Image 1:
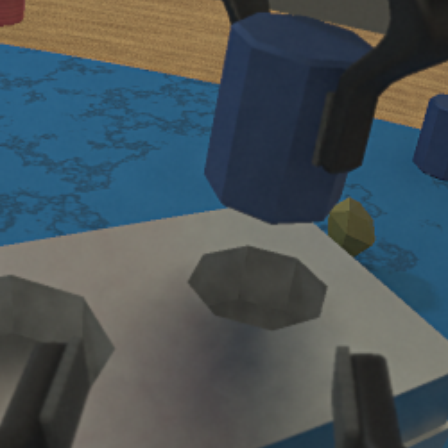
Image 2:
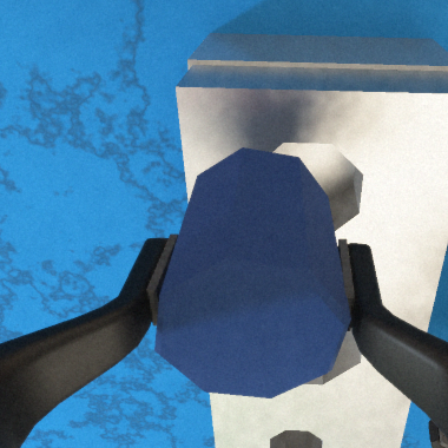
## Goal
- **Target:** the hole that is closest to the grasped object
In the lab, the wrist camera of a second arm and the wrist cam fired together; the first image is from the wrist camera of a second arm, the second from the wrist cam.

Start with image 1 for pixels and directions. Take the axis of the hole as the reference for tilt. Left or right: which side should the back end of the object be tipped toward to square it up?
Left

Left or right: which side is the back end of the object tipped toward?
Right

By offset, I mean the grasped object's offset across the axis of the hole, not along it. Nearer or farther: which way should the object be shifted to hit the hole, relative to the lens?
Nearer

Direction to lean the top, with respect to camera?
Away from the camera.

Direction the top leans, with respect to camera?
Toward the camera.

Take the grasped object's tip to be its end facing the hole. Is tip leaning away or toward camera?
away
